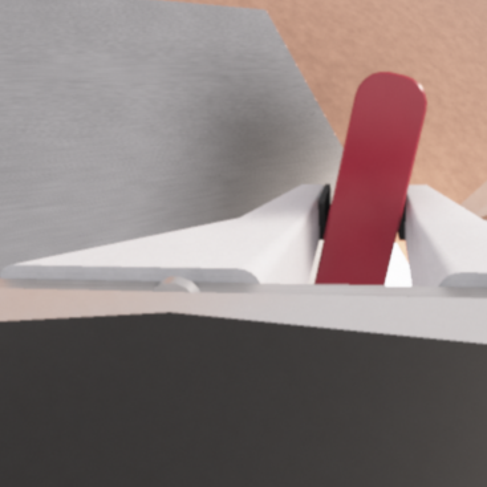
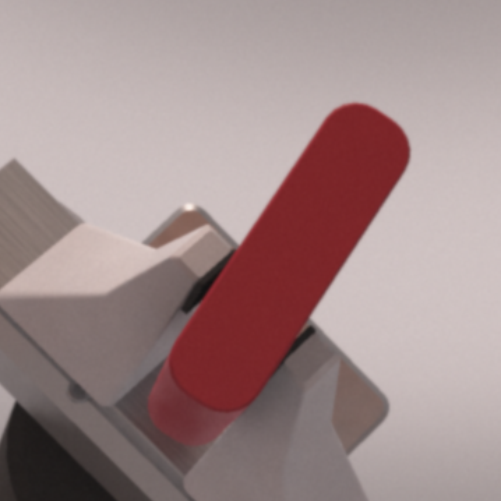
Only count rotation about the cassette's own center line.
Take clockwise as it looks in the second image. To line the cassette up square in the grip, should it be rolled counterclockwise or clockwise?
clockwise

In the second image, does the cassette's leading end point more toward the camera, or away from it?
toward
